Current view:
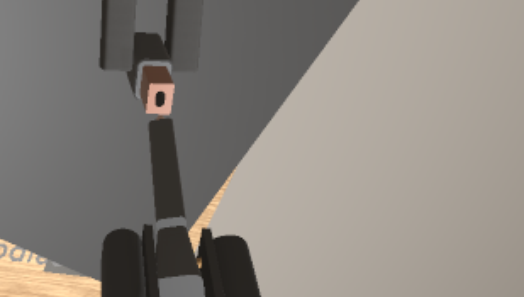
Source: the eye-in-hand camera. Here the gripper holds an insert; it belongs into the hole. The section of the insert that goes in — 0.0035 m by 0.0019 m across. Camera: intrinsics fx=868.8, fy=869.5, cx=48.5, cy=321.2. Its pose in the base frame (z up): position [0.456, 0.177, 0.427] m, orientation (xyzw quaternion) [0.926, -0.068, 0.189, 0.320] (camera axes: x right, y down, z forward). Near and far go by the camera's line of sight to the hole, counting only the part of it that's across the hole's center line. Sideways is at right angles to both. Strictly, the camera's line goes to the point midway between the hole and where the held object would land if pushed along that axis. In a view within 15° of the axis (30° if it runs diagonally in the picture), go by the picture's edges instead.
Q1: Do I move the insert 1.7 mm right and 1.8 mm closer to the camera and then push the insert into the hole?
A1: No. That move goes the wrong way. Swing the insert's tail end 6° right and 4° farther from the camera, pivoting on its tip. Roll it 13° clockwise, as seen from its tail end. Move the insert 1.7 mm right and 1.8 mm farther from the camera. Then guide it straight in.
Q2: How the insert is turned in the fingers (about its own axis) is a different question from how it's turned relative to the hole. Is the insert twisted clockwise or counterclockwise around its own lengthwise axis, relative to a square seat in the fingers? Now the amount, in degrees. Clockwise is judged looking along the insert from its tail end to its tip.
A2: Can't tell exactly from this view: probably between 3° clockwise and 26° counterclockwise. I'd look again from closer, or from another side.
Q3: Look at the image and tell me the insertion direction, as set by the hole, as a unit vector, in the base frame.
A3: [0.34, 0.01, -0.94]
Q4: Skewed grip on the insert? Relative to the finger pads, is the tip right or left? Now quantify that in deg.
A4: 1° right
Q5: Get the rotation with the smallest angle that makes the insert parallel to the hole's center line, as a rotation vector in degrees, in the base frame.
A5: [1, 7, 1]
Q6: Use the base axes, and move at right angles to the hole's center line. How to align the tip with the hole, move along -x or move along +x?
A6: +x
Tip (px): (160, 122)
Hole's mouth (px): (160, 99)
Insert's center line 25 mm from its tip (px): (166, 175)
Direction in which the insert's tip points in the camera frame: [0.06, -0.60, 0.80]
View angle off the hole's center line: 26°
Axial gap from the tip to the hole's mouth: 14.3 mm
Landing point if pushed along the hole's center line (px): (151, 95)
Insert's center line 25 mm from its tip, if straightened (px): (180, 178)
